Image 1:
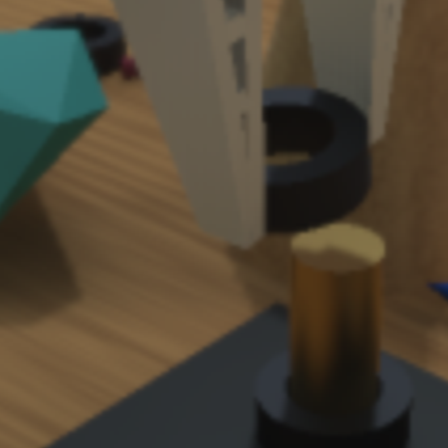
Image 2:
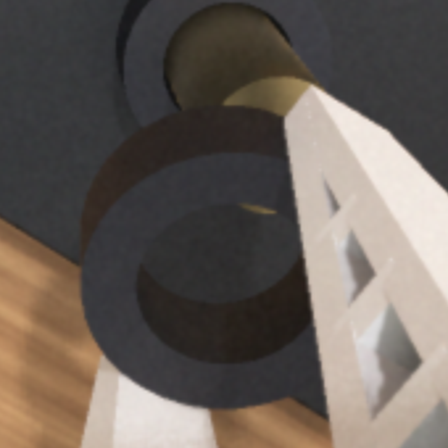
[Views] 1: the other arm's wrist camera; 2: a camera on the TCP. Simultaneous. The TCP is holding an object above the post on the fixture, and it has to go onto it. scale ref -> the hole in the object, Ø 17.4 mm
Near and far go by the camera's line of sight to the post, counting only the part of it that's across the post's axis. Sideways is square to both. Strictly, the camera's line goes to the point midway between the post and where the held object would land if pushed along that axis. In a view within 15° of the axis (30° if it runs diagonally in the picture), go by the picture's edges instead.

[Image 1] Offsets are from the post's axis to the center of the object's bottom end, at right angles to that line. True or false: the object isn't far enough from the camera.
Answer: True
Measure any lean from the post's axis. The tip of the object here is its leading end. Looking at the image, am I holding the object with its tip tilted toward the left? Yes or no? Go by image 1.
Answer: No
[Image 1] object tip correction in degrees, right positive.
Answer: -5
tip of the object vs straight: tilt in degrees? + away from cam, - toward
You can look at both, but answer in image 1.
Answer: +7°
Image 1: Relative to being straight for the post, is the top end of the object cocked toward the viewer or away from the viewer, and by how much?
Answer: Toward the viewer, 7°
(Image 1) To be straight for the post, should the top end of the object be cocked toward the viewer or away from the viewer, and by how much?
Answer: Away from the viewer, 7°
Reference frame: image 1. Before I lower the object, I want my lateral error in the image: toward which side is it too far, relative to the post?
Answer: The left.
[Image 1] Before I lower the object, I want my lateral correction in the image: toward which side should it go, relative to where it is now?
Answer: The right.
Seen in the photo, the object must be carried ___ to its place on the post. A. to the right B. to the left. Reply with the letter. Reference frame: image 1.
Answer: A
